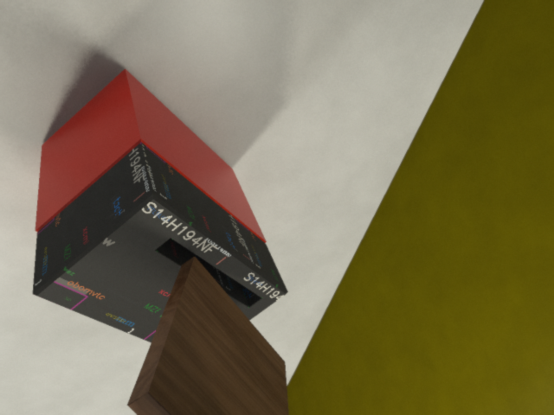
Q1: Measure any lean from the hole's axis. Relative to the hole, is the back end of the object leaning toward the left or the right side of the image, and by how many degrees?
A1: Toward the left side, 13 degrees

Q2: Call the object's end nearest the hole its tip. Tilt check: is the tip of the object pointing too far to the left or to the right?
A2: right

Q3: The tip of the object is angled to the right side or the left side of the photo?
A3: It is angled to the right side.

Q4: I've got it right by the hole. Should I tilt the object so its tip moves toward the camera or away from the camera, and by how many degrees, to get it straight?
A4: Tip toward the camera, 25°

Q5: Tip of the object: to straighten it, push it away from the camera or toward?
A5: Toward

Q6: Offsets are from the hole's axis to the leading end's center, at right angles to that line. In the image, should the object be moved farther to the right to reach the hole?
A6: No

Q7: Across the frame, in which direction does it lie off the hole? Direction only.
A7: right

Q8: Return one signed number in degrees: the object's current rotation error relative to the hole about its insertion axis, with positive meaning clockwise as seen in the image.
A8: 3

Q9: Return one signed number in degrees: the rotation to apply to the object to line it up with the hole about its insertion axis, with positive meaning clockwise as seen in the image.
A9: -3

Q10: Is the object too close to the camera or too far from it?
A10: Too far

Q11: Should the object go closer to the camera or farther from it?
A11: Closer
